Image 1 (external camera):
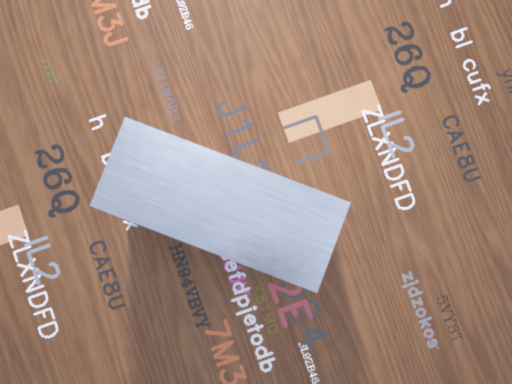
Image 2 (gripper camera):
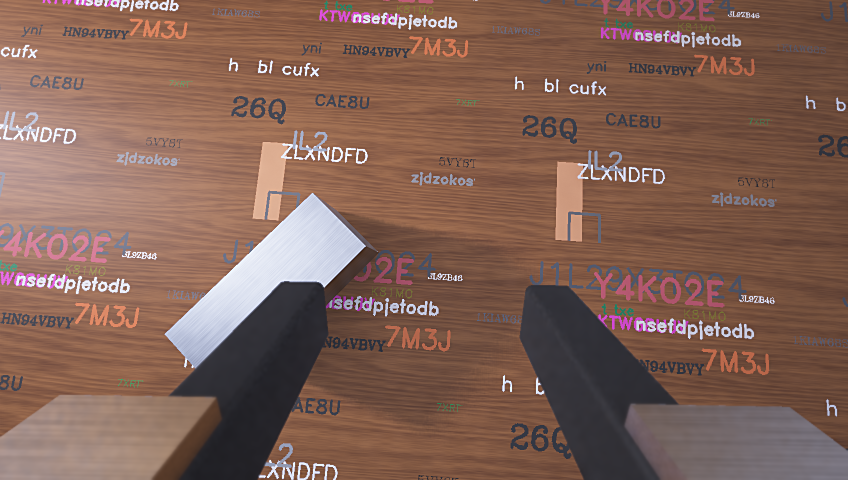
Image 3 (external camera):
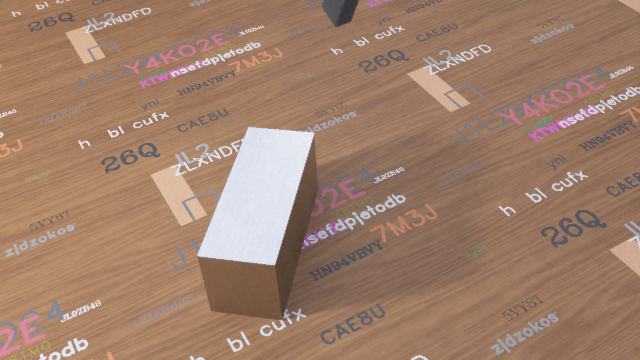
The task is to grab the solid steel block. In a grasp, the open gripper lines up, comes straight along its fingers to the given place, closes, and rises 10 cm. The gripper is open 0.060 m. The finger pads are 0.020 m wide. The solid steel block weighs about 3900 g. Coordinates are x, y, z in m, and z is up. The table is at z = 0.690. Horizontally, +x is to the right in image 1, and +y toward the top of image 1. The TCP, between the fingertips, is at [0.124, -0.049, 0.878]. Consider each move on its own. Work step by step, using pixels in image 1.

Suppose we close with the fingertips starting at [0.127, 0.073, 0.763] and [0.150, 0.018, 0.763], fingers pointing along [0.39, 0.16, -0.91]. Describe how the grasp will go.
Open fingertips: [302, 167] and [345, 267]
Their height above the table: 0.073 m
Way in: clear.
Between the pads: nothing. They close 0.005 m short of it.
Answer: The fingers miss it, and close on air.

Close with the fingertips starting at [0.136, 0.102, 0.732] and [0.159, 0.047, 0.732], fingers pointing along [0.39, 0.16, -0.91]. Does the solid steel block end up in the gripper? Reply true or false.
Open fingertips: [310, 127] and [347, 213]
Their height above the table: 0.042 m
Way in: a finger hits the solid steel block at [326, 231].
Answer: false
